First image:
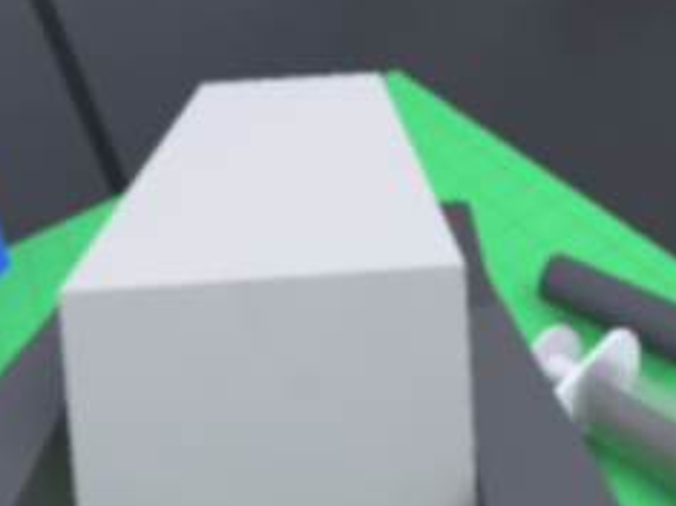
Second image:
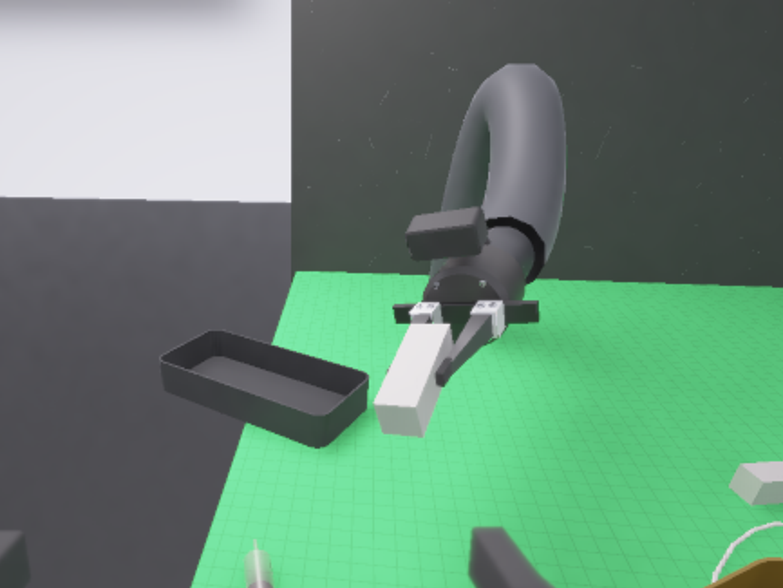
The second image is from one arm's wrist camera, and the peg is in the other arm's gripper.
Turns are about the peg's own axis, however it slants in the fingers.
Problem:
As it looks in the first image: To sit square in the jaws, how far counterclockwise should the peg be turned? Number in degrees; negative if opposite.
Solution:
-2
